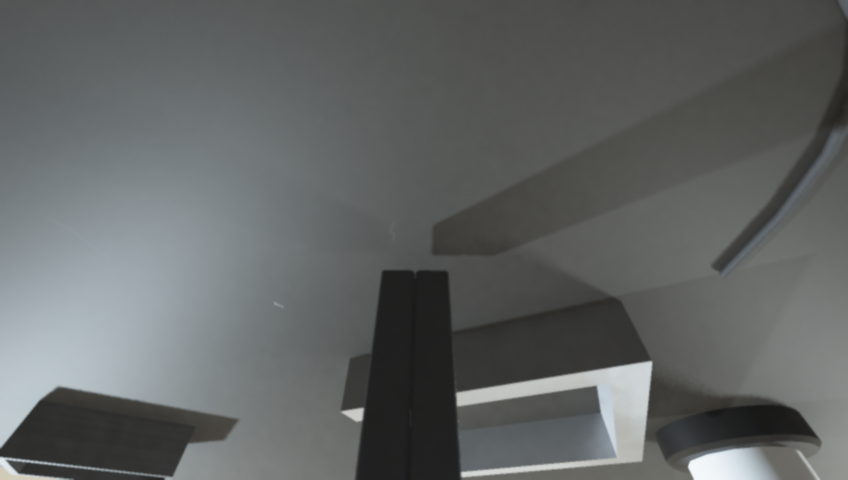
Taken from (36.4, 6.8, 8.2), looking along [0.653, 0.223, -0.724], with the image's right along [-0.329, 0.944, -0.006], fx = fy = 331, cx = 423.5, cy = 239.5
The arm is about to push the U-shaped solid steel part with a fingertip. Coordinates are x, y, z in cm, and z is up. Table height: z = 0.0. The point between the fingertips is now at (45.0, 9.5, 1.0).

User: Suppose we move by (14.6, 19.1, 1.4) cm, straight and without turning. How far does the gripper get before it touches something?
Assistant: About 4.5 cm
